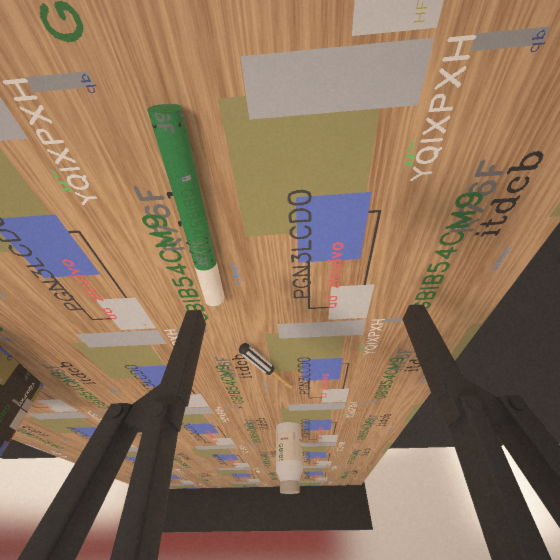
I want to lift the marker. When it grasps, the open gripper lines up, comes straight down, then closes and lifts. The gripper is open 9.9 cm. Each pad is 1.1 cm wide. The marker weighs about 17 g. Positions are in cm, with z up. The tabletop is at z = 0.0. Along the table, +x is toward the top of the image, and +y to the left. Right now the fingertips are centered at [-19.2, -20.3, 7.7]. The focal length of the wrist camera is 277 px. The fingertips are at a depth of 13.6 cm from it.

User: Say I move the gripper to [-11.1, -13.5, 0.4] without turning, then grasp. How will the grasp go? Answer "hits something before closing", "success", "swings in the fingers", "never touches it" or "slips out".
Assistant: never touches it

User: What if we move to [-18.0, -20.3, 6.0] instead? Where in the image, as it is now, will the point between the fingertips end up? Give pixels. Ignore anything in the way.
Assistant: [302, 272]

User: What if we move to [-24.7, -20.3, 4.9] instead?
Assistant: [296, 330]
